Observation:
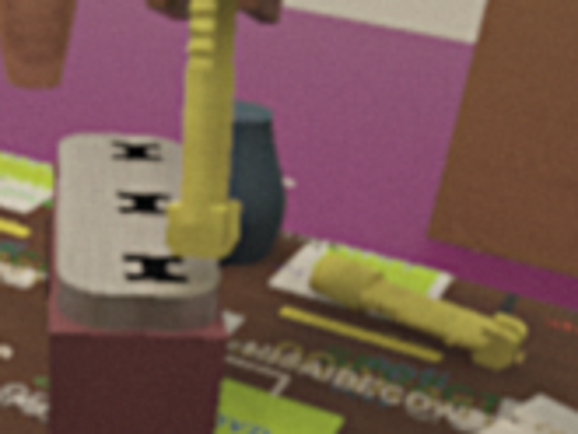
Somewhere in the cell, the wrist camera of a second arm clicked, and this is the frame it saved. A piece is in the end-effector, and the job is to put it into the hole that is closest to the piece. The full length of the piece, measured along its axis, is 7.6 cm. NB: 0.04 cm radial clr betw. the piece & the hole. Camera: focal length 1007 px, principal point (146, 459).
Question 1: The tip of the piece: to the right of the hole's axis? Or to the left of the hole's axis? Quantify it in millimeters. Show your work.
Tip at (201, 253), hole at (154, 268)
Gap along the axis ≈ 3.8 mm
Pushed straight in, it lands at (199, 269)
Its miss has a component of 44.1 px right
Scale that way ≈ 4.47 px/mm
Offset = 44.1 / 4.47 = 9.9 mm
So: 9.9 mm right
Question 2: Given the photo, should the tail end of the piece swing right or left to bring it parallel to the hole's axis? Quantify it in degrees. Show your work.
Tip at (201, 253)
50 mm back along its center line: (214, 6)
If it were straight, that would be at (228, 14)
The difference has a component of 13.3 px left
At about 5.07 px/mm, that's 13.3 / 5.07 = 2.6 mm
Its tail end leans asin(2.6 / 50) = 3° that way, so its tip points right
So: 3° right
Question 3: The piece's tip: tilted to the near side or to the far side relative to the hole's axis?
near side
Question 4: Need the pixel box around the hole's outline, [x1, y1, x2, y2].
[123, 253, 187, 283]
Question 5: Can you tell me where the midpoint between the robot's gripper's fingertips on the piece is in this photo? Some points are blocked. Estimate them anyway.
(212, 15)
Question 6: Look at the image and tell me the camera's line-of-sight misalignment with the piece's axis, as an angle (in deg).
79
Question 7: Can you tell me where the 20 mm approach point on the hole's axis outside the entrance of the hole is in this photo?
(162, 182)
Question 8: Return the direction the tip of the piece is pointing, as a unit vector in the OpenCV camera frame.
[-0.04, 0.92, 0.39]
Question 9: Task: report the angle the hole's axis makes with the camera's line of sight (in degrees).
64
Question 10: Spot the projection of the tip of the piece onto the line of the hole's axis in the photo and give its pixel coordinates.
(156, 252)
